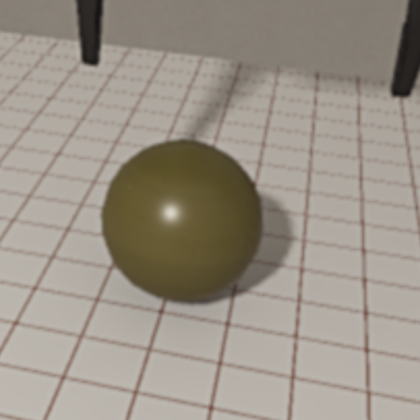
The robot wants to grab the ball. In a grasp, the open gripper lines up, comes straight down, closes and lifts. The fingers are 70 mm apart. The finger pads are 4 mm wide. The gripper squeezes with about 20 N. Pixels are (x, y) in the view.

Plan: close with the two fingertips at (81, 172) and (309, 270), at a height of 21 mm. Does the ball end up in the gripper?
Yes
